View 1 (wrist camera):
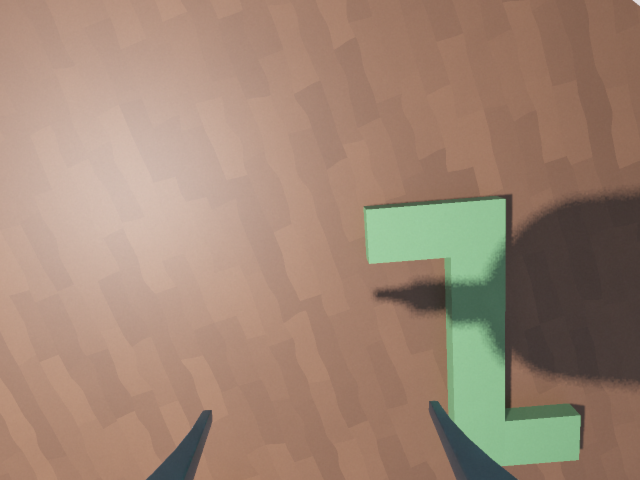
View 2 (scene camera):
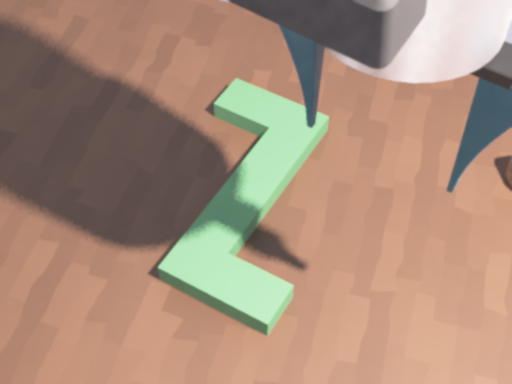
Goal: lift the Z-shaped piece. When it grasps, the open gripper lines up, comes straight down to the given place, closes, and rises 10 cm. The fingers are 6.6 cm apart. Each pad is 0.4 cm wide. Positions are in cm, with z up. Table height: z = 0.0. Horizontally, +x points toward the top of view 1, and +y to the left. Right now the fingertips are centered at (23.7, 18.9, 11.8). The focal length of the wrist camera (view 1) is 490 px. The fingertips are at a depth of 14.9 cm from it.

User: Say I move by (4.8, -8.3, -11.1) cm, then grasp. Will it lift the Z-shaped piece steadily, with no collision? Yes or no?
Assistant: No

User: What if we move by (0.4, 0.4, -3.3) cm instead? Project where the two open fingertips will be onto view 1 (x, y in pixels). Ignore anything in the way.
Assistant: (217, 354) and (396, 347)
